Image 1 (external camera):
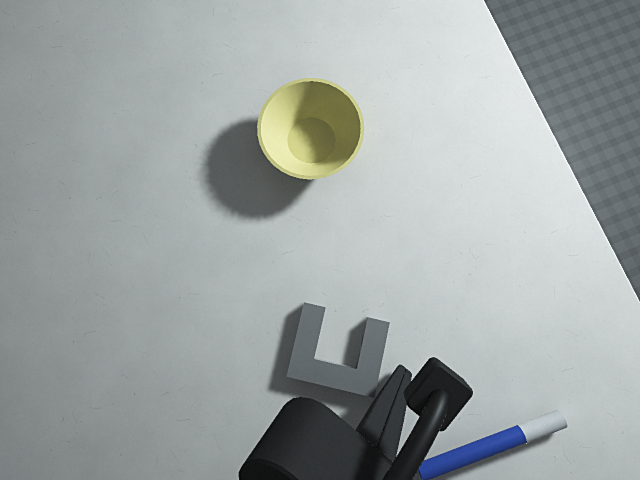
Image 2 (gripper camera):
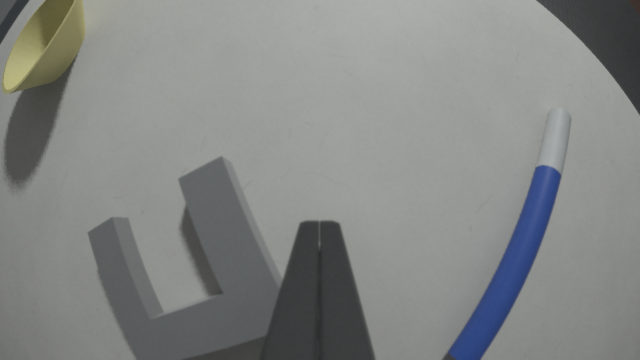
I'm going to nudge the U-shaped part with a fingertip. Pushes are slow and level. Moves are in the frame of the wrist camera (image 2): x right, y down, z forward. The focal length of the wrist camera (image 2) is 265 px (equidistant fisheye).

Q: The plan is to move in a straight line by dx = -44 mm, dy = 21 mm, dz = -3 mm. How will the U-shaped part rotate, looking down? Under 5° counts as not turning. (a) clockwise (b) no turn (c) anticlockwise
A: b

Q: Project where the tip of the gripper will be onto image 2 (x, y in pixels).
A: (210, 274)

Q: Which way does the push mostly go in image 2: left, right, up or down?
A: left
